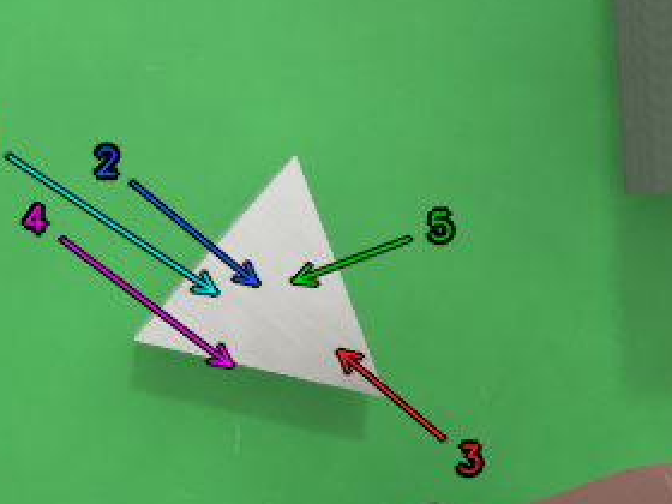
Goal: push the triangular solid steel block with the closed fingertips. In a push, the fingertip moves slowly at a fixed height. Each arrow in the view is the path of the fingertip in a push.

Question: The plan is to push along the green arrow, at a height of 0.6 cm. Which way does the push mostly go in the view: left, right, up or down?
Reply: left

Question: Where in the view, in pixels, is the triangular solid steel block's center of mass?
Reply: [267, 294]

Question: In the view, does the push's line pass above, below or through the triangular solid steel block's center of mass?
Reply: Through it

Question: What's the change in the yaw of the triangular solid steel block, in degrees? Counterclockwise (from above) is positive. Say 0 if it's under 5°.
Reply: 0
